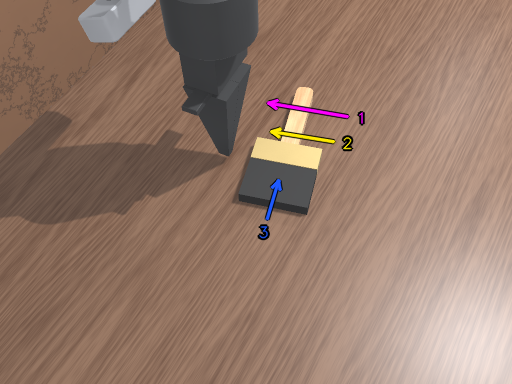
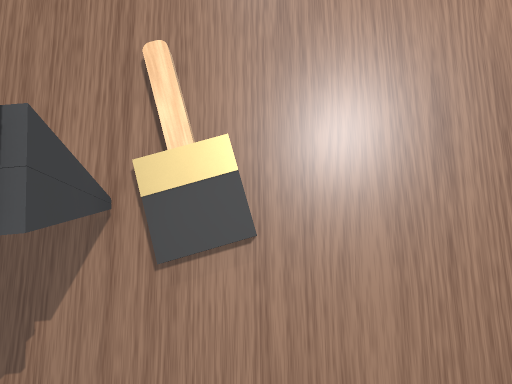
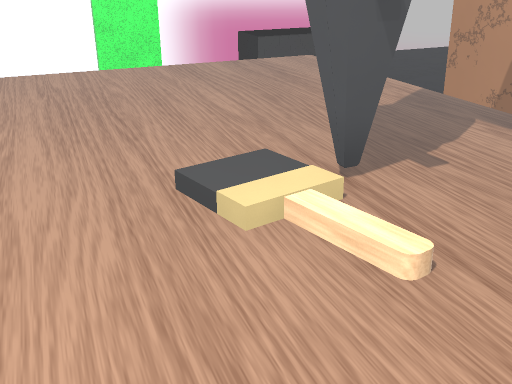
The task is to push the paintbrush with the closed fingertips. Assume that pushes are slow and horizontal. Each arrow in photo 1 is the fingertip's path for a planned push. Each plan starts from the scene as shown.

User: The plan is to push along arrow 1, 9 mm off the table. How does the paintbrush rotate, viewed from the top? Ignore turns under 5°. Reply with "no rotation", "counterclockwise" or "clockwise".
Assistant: counterclockwise

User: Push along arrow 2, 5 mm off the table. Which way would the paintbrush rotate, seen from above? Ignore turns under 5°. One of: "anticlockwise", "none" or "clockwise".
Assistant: anticlockwise
